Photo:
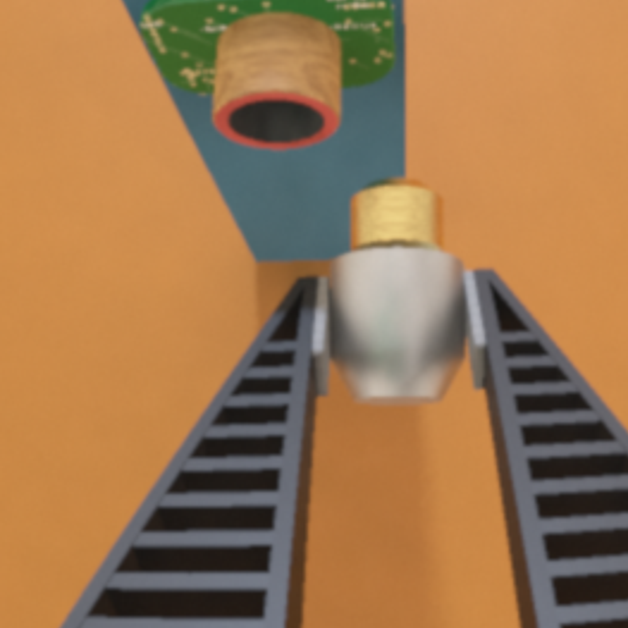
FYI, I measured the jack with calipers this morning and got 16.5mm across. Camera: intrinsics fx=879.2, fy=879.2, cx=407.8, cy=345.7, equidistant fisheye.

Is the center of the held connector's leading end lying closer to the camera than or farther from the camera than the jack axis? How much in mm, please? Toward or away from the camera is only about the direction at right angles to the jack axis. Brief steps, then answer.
Tip at (396, 188), jack at (276, 122)
Gap along the axis ≈ 8.1 mm
Pushed straight in, it lands at (395, 147)
Its miss has a component of 25.9 px farther from the camera
Scale that way ≈ 2.56 px/mm
Offset = 25.9 / 2.56 = 10.1 mm
So: farther, 10.1 mm
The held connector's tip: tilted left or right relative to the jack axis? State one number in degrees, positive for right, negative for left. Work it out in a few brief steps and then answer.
Tip at (396, 188)
30 mm back along its center line: (397, 358)
If it were straight, that would be at (401, 356)
The difference has a component of 2.7 px left
At about 5.98 px/mm, that's 2.7 / 5.98 = 0.5 mm
Its rear end leans asin(0.5 / 30) = 1° that way, so its tip points right
So: +1
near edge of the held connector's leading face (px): (398, 177)
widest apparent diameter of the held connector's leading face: 64 px
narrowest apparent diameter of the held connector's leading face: 21 px
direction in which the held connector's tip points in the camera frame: [-0.01, -0.99, 0.16]
